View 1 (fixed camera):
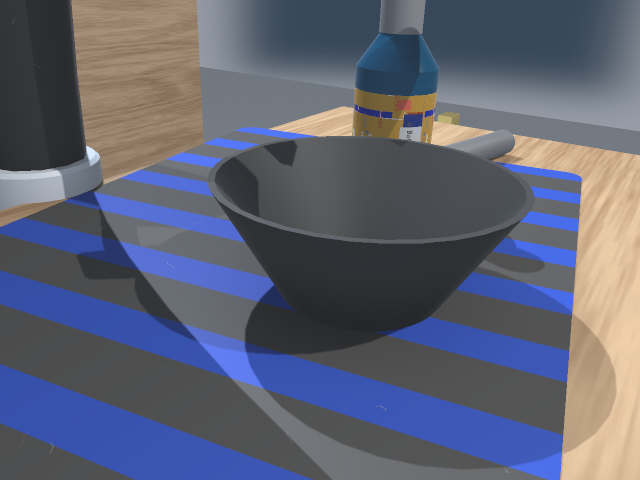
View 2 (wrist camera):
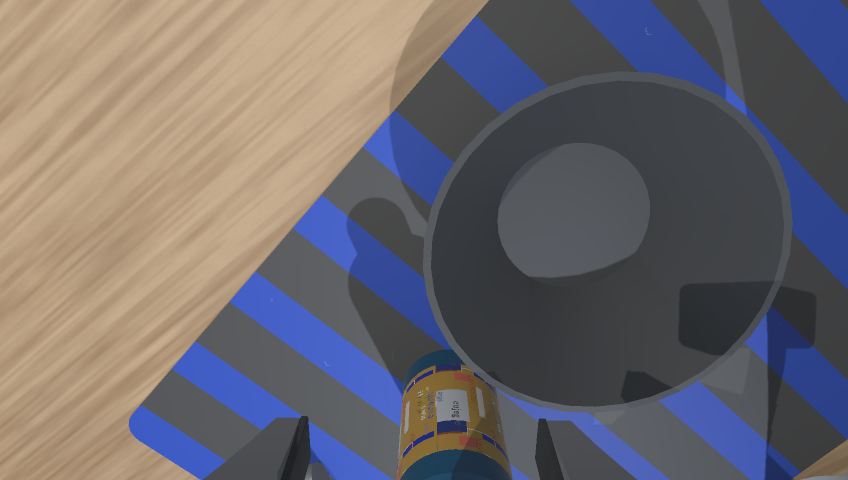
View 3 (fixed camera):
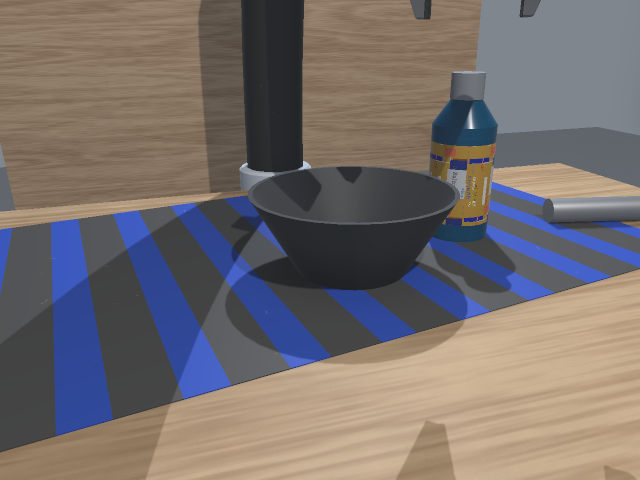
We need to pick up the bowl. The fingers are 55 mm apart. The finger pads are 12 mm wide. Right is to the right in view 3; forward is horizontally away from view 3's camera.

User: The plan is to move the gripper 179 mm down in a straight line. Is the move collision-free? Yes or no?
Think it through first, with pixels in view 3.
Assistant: Path of the gripper's tip: (472, 18) to (450, 280)
Height above the table: 180 mm to 1 mm
After 158 mm, a finger hits the bowl at (413, 251).
Answer: No
